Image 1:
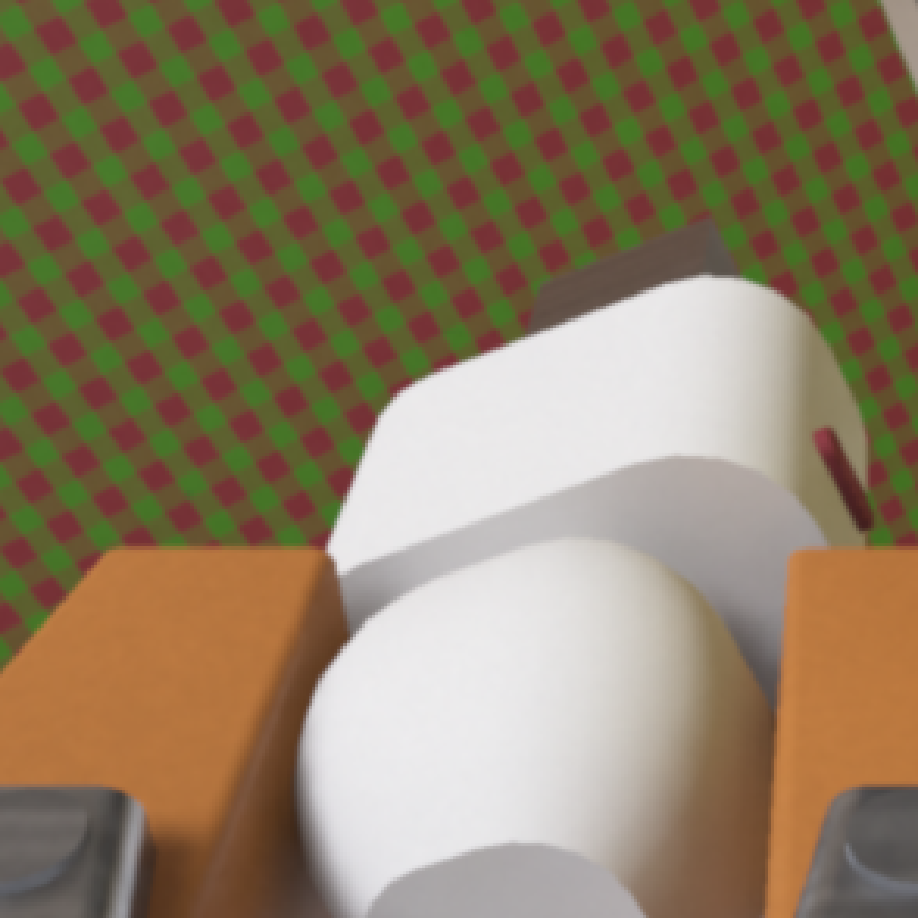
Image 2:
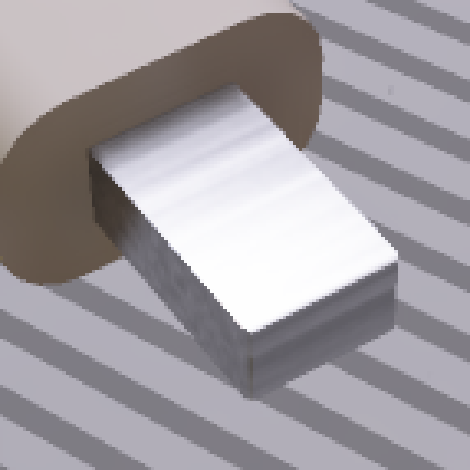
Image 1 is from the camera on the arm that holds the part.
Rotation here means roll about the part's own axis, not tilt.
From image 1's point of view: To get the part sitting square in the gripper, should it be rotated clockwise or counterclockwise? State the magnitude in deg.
Clockwise, 23°
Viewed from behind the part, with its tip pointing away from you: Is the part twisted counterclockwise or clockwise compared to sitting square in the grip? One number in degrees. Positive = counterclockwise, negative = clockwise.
23
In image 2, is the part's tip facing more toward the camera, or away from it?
Toward
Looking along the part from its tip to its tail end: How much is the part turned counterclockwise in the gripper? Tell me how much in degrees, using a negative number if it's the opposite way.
-23
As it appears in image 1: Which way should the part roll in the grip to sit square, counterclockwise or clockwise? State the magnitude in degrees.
Clockwise, 23°
